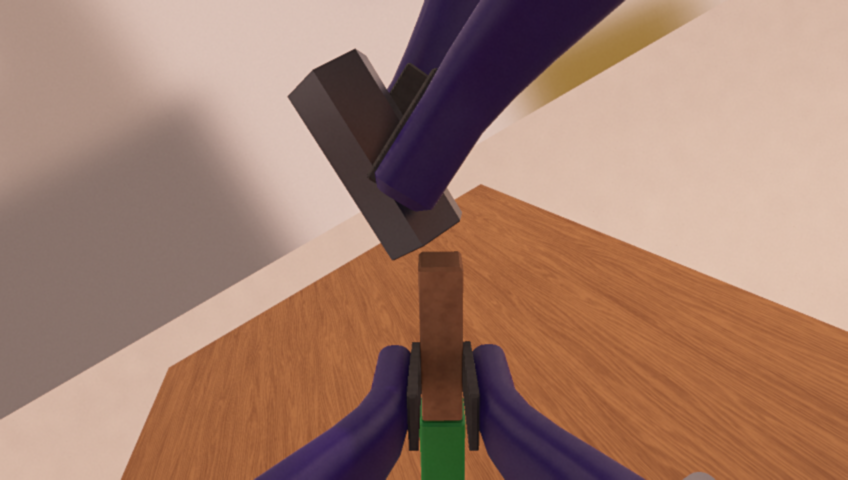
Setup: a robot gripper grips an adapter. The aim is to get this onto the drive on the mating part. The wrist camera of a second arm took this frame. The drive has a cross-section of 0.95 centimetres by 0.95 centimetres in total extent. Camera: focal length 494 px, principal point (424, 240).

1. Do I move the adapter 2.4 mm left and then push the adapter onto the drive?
Not yet. That move goes the wrong way. Tilt the adapter's rear end 31° right and 14° closer to the camera, pivoting on its leading end. Roll it 3° counterclockwise, as seen from its rear end. Shift the adapter 2.4 mm right. Then guide it straight on.
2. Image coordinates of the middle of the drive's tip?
(440, 259)
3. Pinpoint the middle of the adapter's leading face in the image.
(428, 236)
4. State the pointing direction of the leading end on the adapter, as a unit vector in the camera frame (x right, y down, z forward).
[0.53, 0.84, 0.12]
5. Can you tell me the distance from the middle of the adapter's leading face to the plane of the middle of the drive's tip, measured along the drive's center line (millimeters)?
5.1 mm
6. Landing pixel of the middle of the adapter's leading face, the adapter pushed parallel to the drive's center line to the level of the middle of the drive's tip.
(429, 258)
